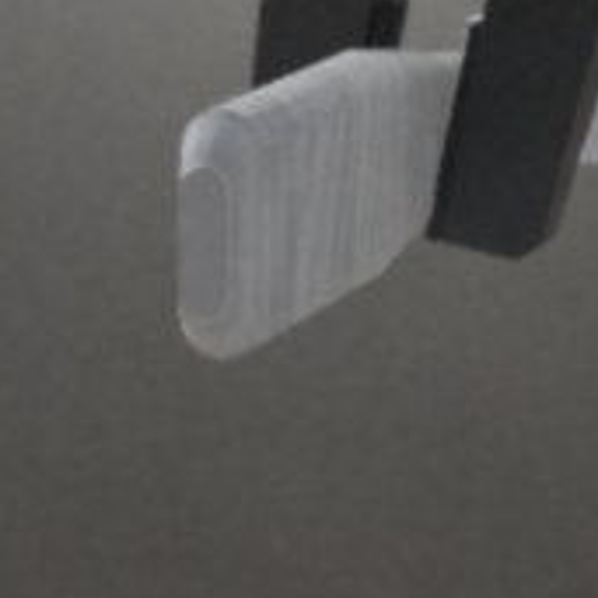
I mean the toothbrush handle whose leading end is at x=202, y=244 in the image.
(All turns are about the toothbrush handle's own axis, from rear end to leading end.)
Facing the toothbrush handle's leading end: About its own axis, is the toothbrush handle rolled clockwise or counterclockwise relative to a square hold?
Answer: counterclockwise
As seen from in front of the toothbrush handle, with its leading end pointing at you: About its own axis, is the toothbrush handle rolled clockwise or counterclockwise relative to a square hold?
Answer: counterclockwise
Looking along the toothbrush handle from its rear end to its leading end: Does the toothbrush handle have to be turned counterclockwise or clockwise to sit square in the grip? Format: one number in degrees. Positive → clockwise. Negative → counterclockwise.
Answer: -11
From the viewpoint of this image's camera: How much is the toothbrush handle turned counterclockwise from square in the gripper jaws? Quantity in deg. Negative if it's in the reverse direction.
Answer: +11
